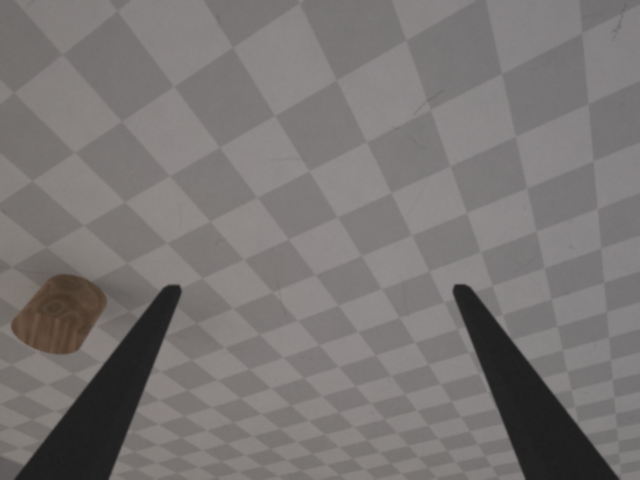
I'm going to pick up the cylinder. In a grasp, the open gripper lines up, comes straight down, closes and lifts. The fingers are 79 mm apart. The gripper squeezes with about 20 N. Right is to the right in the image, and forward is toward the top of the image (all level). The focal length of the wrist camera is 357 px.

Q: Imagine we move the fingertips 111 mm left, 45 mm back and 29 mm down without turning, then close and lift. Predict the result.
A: It's held firmly, and lifts cleanly.
